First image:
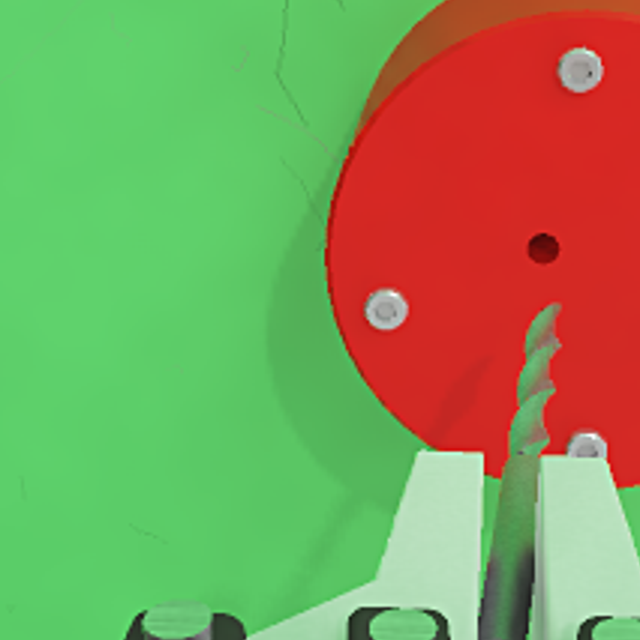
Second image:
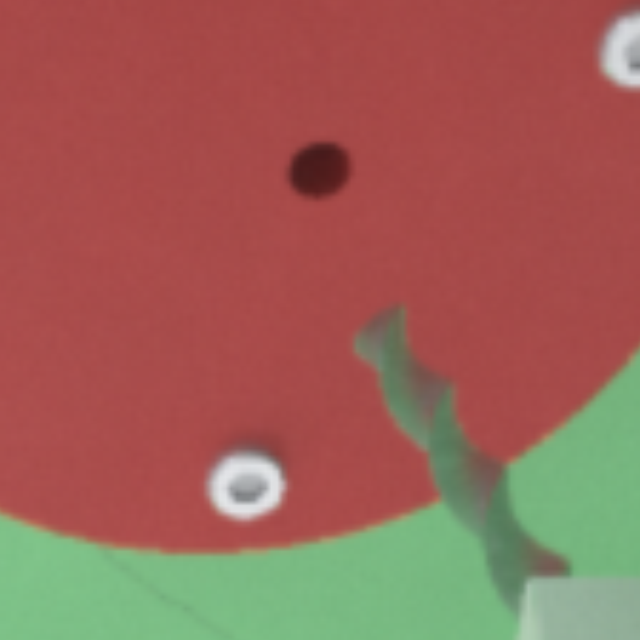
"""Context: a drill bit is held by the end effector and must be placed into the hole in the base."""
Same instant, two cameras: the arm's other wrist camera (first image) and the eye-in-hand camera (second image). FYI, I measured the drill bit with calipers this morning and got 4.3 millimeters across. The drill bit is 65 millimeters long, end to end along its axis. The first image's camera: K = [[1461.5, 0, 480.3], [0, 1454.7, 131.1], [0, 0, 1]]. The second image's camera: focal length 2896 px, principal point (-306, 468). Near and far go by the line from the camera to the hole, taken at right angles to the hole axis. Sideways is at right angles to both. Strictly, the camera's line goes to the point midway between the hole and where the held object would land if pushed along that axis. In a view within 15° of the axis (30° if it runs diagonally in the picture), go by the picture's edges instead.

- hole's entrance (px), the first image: (543, 249)
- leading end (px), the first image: (547, 314)
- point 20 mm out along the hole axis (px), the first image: (546, 306)
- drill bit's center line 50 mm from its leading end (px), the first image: (512, 556)
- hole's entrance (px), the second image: (320, 170)
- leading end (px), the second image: (379, 327)
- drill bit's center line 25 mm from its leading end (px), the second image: (499, 522)
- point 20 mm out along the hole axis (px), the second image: (371, 305)
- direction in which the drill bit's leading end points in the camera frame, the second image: [-0.07, -0.49, 0.87]
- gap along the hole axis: 22.9 mm
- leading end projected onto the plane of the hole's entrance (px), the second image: (320, 171)
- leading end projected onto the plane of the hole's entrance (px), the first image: (543, 248)

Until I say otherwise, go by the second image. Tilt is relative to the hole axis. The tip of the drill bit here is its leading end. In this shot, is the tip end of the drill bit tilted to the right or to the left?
It's tilted to the left.

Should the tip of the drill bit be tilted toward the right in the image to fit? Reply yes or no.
yes

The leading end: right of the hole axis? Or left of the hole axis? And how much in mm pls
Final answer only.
0.0 mm

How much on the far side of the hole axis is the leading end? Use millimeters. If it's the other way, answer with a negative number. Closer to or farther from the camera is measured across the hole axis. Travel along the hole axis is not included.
+0.1
